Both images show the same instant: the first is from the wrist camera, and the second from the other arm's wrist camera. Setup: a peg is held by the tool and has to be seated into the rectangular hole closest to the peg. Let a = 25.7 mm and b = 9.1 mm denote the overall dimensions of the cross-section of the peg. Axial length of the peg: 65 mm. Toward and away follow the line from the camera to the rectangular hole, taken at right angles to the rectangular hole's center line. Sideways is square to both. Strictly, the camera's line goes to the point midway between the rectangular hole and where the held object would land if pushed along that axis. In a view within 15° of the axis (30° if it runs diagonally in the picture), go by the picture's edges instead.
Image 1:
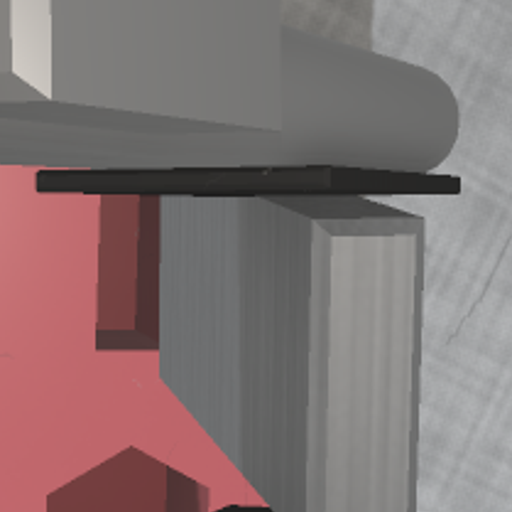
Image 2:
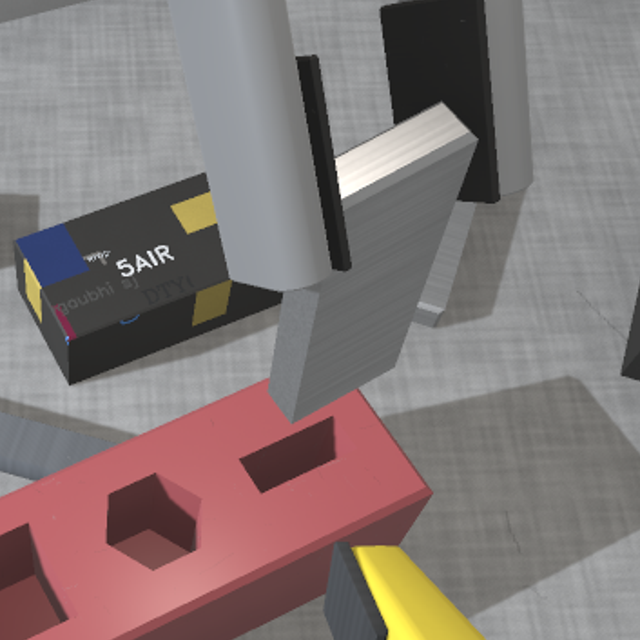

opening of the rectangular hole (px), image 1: (137, 252)
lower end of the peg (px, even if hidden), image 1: (196, 265)
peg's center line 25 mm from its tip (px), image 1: (247, 300)
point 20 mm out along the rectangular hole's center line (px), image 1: (165, 259)
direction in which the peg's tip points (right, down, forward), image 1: [-0.39, -0.13, 0.91]
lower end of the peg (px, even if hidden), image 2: (330, 382)
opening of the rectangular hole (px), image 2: (298, 453)
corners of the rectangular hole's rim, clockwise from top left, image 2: (238, 459), (333, 415), (357, 448), (260, 493)
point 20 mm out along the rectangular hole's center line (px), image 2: (315, 407)
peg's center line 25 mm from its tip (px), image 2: (349, 310)
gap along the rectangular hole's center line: 32 mm
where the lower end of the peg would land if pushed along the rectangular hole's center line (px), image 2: (301, 458)
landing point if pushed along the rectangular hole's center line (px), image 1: (148, 252)
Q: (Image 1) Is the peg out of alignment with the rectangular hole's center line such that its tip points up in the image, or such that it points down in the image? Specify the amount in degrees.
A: 5° up
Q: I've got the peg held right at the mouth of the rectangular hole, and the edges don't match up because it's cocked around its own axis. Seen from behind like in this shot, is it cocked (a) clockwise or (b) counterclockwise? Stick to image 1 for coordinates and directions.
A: b
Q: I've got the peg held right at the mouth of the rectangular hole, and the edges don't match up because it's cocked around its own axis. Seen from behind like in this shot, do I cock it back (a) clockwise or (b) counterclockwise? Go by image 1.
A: a
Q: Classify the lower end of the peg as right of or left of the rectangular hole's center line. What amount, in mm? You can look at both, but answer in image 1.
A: 1 mm right
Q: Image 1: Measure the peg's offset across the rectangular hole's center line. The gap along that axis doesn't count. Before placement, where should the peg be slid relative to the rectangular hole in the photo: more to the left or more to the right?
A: It should be slid more to the left.
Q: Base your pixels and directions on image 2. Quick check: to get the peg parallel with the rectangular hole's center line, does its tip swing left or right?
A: left
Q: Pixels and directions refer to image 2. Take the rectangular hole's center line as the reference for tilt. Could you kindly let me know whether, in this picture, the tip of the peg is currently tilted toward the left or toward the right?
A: The tip is tilted toward the right.
